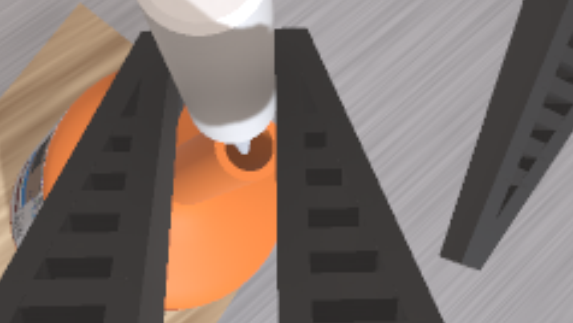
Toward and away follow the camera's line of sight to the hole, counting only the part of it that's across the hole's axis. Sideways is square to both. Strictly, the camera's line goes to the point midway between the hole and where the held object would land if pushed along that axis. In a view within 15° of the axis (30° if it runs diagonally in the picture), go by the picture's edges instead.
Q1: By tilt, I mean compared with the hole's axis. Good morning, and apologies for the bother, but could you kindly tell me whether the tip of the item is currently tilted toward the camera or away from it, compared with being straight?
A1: Away
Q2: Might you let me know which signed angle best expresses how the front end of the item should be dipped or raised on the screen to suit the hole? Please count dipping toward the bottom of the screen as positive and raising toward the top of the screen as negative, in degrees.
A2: -9°
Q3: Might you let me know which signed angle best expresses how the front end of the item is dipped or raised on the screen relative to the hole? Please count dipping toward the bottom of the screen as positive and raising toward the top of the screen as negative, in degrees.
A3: +9°
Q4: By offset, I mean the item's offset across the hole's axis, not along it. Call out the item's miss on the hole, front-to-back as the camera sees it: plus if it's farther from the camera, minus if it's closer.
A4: -2.0 mm
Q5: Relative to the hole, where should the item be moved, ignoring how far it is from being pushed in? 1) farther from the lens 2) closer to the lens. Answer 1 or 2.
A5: 1
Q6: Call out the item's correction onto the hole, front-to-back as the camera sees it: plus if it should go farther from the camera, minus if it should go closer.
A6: +2.0 mm
